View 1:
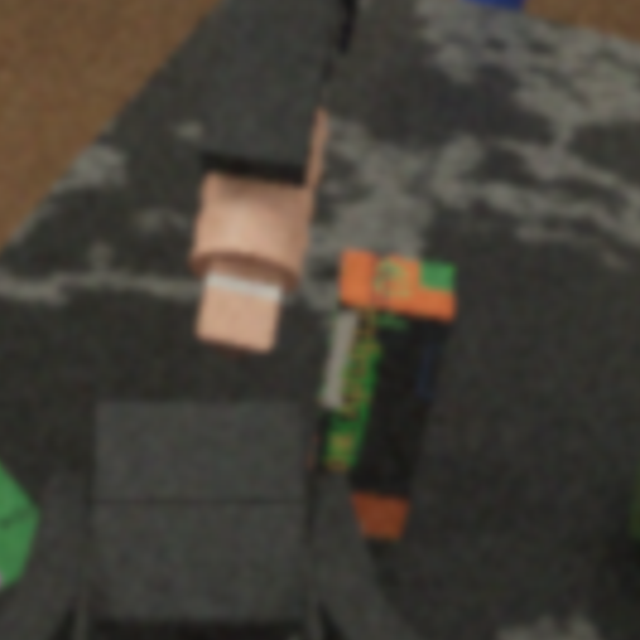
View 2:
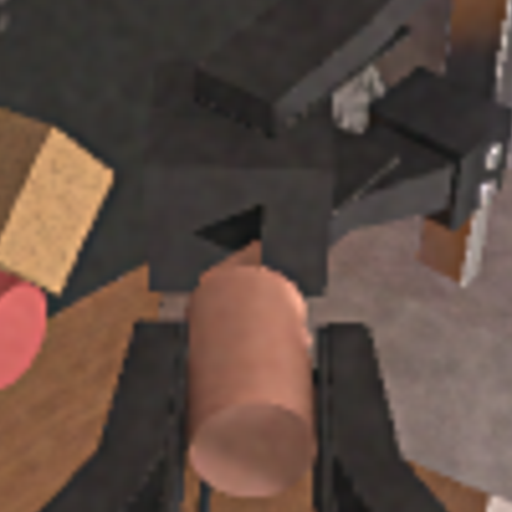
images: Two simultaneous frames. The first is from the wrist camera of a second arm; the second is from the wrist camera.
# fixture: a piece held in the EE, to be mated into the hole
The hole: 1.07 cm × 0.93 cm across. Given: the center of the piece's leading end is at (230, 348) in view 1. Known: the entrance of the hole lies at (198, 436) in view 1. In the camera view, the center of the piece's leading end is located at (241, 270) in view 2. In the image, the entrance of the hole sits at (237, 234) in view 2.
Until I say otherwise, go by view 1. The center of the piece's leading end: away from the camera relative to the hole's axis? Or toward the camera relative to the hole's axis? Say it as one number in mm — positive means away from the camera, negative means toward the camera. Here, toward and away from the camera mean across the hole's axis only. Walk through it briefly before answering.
View 1: tip at (230, 348), hole at (198, 436)
View 2: tip at (241, 270), hole at (237, 234)
Let g be the gap along the axis, d the offset away from view 1's camera, and s the offset to the right in view 1
s ≈ 3.9 mm
In view 1 it looks 10.5 mm out along the axis: 0.95 g - 0.3 d = 10.5
In view 2 it looks 0.7 mm across the axis (right is positive): -1.0 d - 0.01 s = 0.7
Solving: g = 10.8 mm, d = -0.7 mm
Answer: -0.7
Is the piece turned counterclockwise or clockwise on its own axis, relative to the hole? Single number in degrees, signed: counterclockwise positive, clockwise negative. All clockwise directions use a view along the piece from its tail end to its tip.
6
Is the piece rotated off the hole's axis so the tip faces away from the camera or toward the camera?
away
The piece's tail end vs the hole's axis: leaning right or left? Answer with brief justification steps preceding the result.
Tip at (230, 348)
20 mm back along its center line: (259, 199)
If it were straight, that would be at (229, 200)
The difference has a component of 29.5 px right
At about 8.0 px/mm, that's 29.5 / 8.0 = 3.7 mm
Its tail end leans asin(3.7 / 20) = 11° that way, so its tip points left
Answer: right
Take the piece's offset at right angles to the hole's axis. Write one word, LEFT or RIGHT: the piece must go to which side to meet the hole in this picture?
LEFT
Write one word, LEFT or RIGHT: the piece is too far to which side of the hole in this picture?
RIGHT
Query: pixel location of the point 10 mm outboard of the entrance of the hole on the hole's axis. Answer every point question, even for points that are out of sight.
(198, 356)
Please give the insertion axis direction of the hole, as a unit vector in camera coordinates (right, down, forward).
[0.00, 0.98, -0.22]
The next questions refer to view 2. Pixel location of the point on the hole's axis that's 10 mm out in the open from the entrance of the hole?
(235, 288)
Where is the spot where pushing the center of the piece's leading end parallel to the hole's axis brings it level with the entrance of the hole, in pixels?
(244, 211)
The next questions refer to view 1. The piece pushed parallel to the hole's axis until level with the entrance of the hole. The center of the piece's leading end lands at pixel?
(231, 434)
